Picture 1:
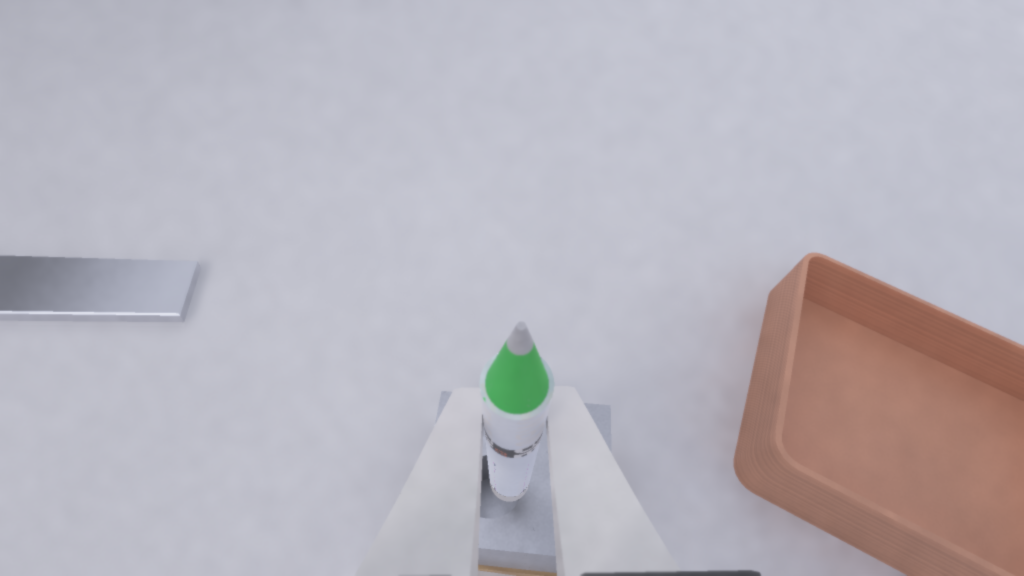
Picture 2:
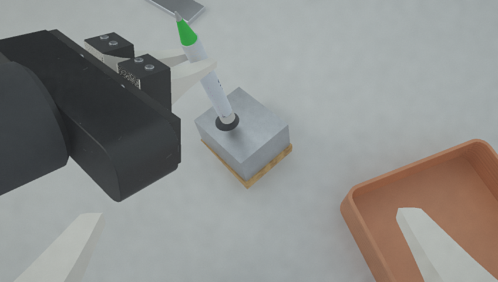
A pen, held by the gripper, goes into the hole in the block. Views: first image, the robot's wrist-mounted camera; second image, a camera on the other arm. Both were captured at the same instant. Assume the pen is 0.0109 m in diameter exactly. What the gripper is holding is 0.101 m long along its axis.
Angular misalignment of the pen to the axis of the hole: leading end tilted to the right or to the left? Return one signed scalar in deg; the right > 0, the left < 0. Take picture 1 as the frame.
-1
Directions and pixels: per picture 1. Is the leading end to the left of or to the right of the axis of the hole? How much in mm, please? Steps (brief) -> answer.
Leading end at [509, 481], hole at [491, 485]
Gap along the axis ≈ 10.2 mm
Pushed straight in, it lands at [509, 492]
Its miss has a component of 18.3 px to the right
Scale that way ≈ 3.34 px/mm
Offset = 18.3 / 3.34 = 5.5 mm
=> right, 5.5 mm
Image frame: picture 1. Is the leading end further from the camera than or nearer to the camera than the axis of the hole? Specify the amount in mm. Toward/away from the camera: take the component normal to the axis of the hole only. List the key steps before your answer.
Picture 1: leading end at [509, 481], hole at [491, 485]
Picture 2: leading end at [228, 118], hole at [227, 121]
Let g be the gap along the axis, d the offset away from picture 1's camera, and s the offset to the right in picture 1
s ≈ 5.5 mm
In picture 1 it looks 0.2 mm out along the axis: 0.29 g + 0.96 d - 0.05 s = 0.2
In picture 2 it looks 1.9 mm out along the axis: 0.64 g + 0.47 d - 0.61 s = 1.9
Solving: g = 10.1 mm, d = -2.6 mm
=> nearer, 2.6 mm
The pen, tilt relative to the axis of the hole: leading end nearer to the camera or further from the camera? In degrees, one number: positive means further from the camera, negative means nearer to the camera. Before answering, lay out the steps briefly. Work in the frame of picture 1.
Leading end at [509, 481]
50 mm back along its center line: [512, 437]
If it were straight, that would be at [506, 406]
The difference has a component of 30.8 px nearer to the camera
At about 4.67 px/mm, that's 30.8 / 4.67 = 6.6 mm
Its back end leans asin(6.6 / 50) = 8° that way, so its leading end points further from the camera
=> 8
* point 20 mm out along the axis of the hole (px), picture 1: [487, 463]
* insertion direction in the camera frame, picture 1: [0.01, 0.61, 0.79]
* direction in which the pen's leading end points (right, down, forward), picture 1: [-0.02, 0.50, 0.87]
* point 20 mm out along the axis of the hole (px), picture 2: [221, 104]
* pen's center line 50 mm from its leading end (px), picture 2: [207, 76]
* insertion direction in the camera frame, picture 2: [0.14, 0.56, 0.81]
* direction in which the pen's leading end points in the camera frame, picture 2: [0.21, 0.46, 0.86]
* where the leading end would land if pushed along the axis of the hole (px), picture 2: [230, 126]
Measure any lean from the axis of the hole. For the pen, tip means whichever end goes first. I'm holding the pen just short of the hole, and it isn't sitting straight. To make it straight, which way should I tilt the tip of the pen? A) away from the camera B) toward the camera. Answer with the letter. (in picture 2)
B
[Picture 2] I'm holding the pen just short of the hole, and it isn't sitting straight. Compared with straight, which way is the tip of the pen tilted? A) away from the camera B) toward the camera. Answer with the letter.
A
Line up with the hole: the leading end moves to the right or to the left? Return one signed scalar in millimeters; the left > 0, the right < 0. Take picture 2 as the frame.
1.4
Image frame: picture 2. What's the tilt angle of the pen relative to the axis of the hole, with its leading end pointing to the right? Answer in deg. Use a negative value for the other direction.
5
